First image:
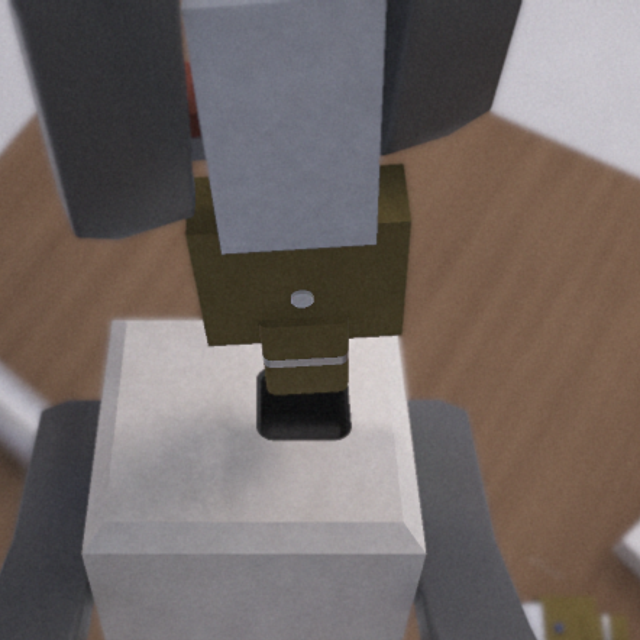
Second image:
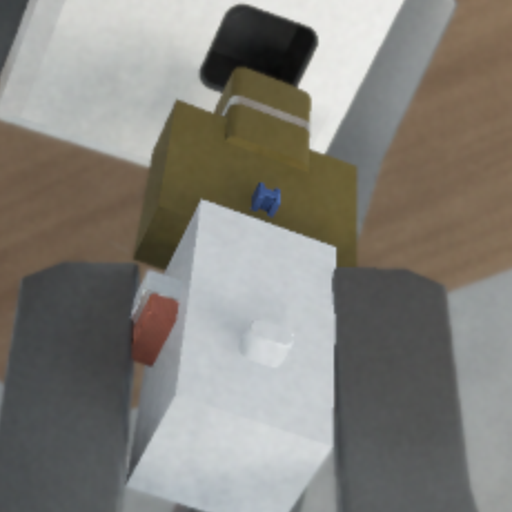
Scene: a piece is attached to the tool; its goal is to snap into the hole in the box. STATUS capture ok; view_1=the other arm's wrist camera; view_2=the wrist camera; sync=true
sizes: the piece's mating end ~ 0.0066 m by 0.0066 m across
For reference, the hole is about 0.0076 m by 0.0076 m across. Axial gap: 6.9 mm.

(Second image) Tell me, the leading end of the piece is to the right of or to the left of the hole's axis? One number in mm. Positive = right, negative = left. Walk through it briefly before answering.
Tip at (259, 109), hole at (258, 57)
Gap along the axis ≈ 6.9 mm
Pushed straight in, it lands at (253, 68)
Its miss has a component of 6.6 px left
Scale that way ≈ 12.08 px/mm
Offset = 6.6 / 12.08 = 0.5 mm
=> -0.5
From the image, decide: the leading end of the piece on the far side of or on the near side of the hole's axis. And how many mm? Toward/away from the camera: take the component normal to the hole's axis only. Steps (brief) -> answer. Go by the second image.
The second image: tip at (259, 109), hole at (258, 57)
The first image: tip at (306, 360), hole at (302, 402)
Let g be the gap along the axis, d the offset away from the second image's camera, and s the offset to the right in the second image
s ≈ -0.5 mm
In the second image it looks 4.0 mm out along the axis: 0.47 g + 0.88 d = 4.0
In the first image it looks 3.5 mm out along the axis: 0.62 g - 0.64 d + 0.45 s = 3.5
Solving: g = 6.9 mm, d = 0.9 mm
=> far side, 0.9 mm
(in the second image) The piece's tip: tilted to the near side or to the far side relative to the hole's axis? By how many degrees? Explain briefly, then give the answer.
If it were straight, the piece would be seen about 30° from end-on
It's seen about 34° from end-on
Its tail end leans 34 - 30 = 4° to the far side, so its tip points to the near side
=> near side, 4°
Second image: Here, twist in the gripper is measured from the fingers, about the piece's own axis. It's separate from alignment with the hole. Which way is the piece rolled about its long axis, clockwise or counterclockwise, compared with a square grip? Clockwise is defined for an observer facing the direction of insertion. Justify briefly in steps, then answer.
Across its tip, its midline runs from (220, 95) to (297, 124)
Square in the fingers, that would run from (217, 107) to (301, 111)
So it's rolled about 21° clockwise
=> clockwise
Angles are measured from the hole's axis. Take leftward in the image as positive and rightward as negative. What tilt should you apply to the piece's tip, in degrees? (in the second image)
8°
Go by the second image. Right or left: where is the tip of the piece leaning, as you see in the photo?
right
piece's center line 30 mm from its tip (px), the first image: (288, 70)
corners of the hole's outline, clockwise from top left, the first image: (260, 370), (343, 370), (348, 437), (260, 437)
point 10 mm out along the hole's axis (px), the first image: (307, 326)
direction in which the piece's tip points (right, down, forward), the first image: [0.08, 0.54, 0.84]
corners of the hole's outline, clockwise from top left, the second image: (234, 3), (319, 34), (282, 109), (199, 81)
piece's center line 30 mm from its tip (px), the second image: (235, 375)
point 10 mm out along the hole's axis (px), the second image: (267, 118)
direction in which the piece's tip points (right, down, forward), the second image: [0.05, -0.63, 0.78]
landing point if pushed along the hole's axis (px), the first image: (303, 411)
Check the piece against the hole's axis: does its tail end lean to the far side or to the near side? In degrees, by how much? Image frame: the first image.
near side, 7°
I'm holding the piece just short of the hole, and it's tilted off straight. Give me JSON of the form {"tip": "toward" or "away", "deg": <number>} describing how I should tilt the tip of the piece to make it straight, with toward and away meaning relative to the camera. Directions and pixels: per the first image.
{"tip": "toward", "deg": 7}
